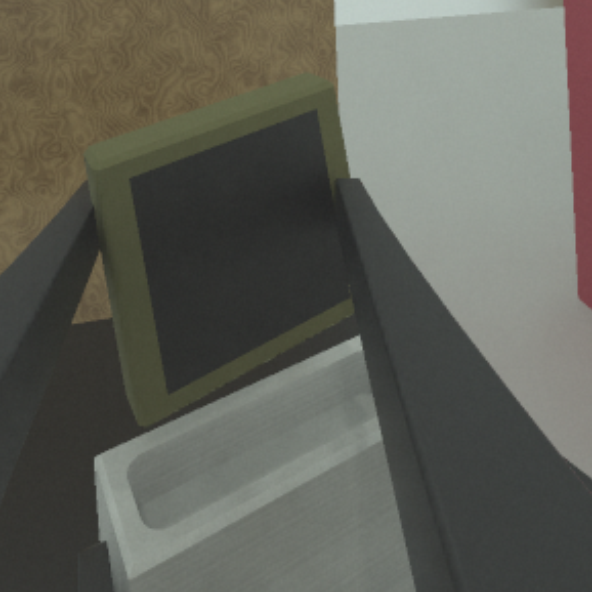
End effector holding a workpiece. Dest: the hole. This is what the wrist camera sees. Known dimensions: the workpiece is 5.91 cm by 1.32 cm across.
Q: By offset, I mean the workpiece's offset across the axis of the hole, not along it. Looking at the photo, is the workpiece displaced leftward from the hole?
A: Yes
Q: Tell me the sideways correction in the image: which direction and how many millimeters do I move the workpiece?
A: Right, 3.2 mm
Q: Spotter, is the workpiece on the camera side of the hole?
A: No
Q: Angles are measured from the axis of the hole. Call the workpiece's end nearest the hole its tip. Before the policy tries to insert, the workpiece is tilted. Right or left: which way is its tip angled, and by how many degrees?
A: Right, 5.9 degrees
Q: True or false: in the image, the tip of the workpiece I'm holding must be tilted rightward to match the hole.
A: False
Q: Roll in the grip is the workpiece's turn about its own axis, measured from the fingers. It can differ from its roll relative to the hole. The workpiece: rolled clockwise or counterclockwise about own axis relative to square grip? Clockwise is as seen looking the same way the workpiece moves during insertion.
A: counterclockwise
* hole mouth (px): (276, 426)
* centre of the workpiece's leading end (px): (256, 348)
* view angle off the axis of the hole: 50.1°
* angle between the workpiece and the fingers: 89.9°
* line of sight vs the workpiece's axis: 54.9°
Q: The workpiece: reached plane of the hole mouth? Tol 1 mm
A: no
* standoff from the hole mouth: 1.24 cm
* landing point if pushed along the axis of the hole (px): (260, 402)
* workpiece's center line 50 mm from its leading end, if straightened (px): (240, 131)
